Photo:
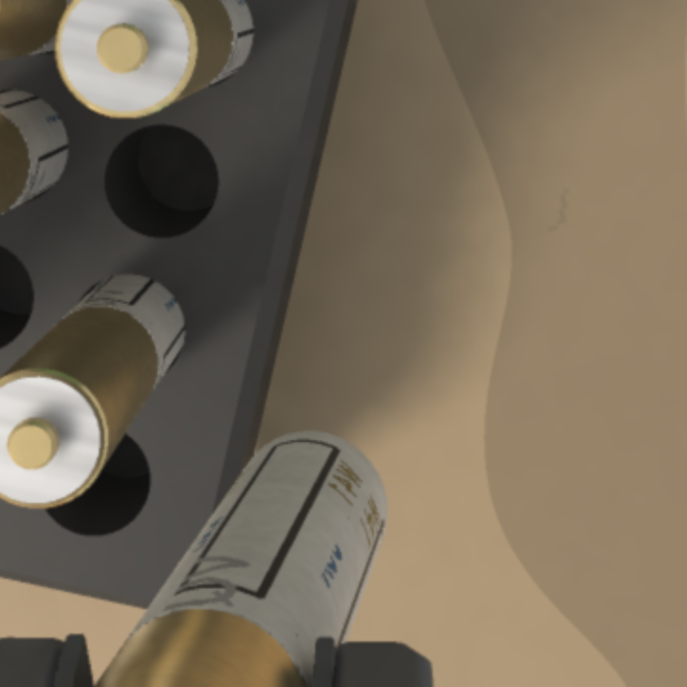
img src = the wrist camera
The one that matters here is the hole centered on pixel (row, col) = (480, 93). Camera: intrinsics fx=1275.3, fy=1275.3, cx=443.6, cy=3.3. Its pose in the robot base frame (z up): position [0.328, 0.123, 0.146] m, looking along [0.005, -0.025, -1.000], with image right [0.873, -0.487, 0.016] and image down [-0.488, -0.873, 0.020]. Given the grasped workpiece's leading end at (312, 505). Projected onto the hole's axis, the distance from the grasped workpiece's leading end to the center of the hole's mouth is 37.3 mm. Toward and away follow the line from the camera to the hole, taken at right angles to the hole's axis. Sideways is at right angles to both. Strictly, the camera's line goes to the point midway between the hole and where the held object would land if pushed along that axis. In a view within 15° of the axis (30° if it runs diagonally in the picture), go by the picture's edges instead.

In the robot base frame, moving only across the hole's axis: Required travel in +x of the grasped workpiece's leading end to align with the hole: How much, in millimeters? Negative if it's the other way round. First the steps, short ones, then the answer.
Move right ≈ -16.8 mm, along [0.58, -0.81, 0.00]
Move away from the camera ≈ 22.1 mm, along [-0.81, -0.58, 0.00]
x: -16.8 × 0.58 + 22.1 × -0.81 = -27.6 mm
Final answer: -27.6
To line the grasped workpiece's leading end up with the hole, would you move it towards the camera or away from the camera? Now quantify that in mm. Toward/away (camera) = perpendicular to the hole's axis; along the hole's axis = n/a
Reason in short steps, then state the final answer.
Leading end at (312, 505), hole at (93, 480)
Gap along the axis ≈ 37.3 mm
Pushed straight in, it lands at (345, 347)
Its miss has a component of 225.4 px towards the camera
Scale that way ≈ 10.21 px/mm
Offset = 225.4 / 10.21 = 22.1 mm
Final answer: away, 22.1 mm
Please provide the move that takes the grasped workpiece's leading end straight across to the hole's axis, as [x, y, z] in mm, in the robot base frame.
[-27.7, 0.7, 0.0]
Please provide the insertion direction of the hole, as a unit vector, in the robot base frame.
[0.00, 0.00, -1.00]
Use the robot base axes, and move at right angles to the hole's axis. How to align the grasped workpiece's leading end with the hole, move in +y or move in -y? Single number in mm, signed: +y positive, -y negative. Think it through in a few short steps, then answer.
Move right ≈ -16.8 mm, along [0.58, -0.81, 0.00]
Move away from the camera ≈ 22.1 mm, along [-0.81, -0.58, 0.00]
y: -16.8 × -0.81 + 22.1 × -0.58 = 0.8 mm
Final answer: 0.8
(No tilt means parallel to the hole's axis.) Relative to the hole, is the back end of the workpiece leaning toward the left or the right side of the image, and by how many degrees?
Toward the left side, 6 degrees
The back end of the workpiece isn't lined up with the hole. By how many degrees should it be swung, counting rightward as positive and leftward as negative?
+6°
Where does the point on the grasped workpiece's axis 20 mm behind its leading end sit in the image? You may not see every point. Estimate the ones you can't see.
(235, 657)
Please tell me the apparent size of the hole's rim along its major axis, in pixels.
114 px
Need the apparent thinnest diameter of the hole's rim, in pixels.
112 px
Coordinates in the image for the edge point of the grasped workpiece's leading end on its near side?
(343, 440)
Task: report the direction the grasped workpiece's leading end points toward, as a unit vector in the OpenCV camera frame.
[0.10, -0.01, 0.99]
